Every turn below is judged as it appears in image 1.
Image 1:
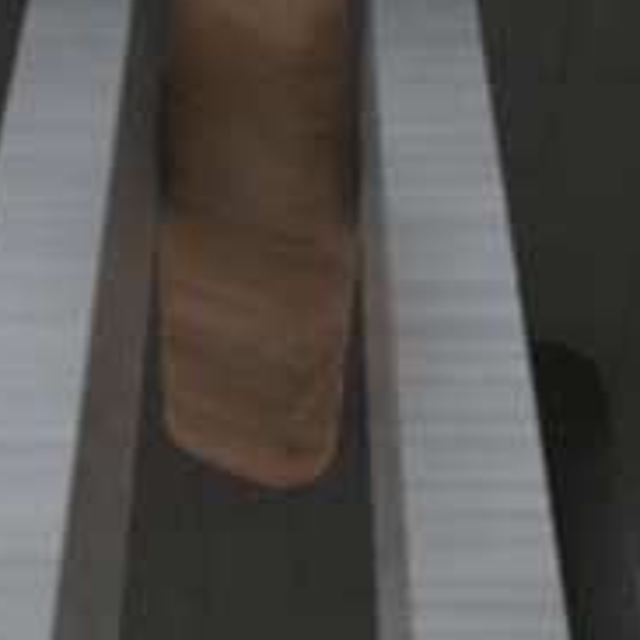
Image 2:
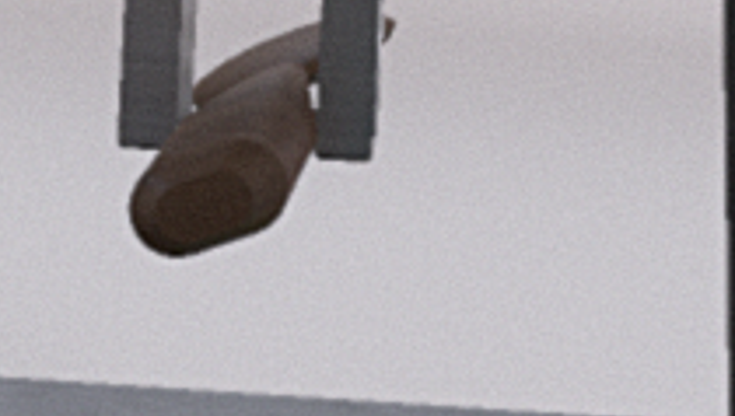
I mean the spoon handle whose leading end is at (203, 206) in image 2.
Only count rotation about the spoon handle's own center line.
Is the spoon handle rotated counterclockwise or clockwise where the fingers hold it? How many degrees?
23° clockwise
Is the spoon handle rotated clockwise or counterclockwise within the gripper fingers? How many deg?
23° clockwise
